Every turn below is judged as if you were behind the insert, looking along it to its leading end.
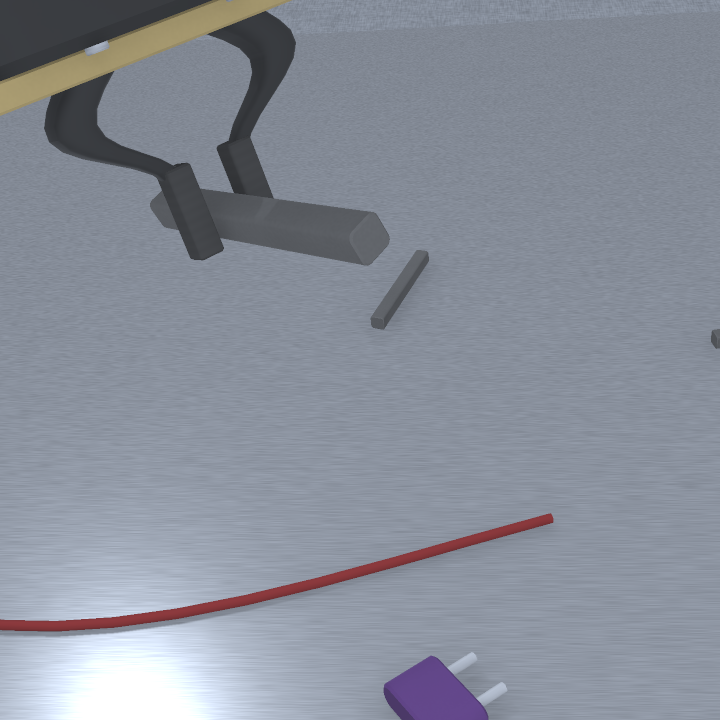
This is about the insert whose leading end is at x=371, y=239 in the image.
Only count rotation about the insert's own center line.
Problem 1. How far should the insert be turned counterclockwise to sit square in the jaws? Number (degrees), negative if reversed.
16.8
